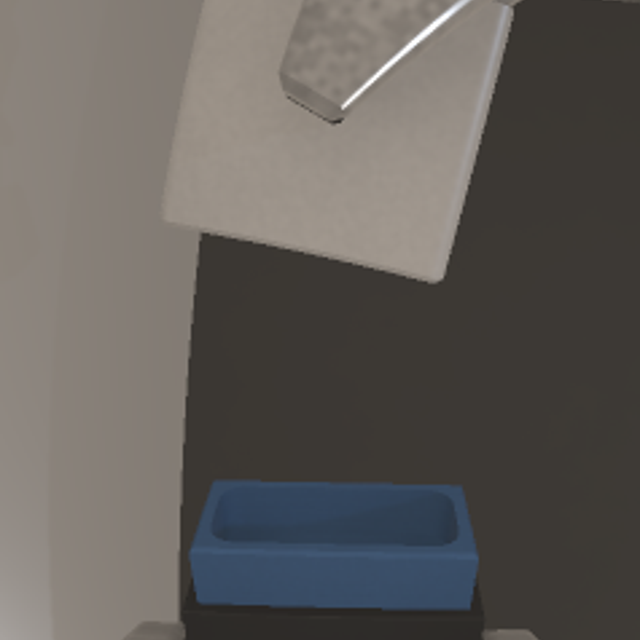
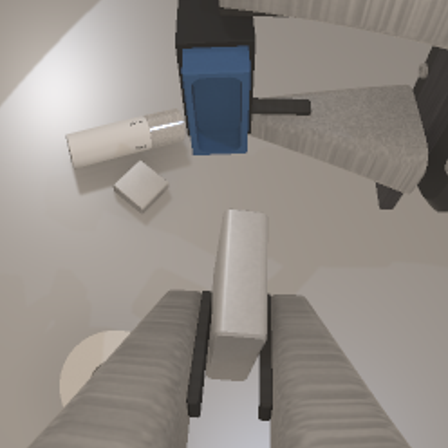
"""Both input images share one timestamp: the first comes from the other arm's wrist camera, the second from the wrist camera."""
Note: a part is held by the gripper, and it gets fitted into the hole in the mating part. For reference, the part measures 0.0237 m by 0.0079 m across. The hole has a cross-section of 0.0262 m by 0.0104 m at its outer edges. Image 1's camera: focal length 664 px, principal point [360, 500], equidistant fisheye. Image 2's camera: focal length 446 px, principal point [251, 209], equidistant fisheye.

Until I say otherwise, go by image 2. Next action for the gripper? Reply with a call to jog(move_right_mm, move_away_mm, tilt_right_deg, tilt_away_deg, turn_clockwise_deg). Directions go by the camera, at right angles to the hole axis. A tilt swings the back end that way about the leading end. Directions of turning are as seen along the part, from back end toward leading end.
jog(-2.9, -2.9, 6, 12, -7)
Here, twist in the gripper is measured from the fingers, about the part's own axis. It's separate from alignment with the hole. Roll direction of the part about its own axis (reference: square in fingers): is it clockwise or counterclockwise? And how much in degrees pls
clockwise, 7 degrees
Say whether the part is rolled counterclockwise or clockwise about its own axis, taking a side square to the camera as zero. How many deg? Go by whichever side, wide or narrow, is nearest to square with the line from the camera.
clockwise, 5 degrees
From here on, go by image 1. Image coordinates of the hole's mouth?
[335, 514]
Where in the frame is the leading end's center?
[302, 246]
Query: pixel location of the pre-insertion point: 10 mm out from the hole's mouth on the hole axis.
[335, 432]
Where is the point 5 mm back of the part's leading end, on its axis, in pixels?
[315, 189]
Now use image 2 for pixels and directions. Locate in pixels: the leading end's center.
[238, 246]
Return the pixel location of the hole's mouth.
[218, 118]
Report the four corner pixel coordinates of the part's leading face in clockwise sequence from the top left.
[226, 208], [266, 212], [247, 277], [215, 273]
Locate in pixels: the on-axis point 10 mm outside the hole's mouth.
[219, 155]
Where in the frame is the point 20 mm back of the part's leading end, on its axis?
[233, 342]
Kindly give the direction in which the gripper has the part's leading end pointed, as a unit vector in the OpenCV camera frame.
[0.03, -0.78, 0.62]
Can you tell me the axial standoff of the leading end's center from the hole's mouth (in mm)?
29.3 mm
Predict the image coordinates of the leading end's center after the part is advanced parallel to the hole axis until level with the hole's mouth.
[231, 125]
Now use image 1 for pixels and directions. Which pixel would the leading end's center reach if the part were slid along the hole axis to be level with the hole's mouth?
[306, 530]
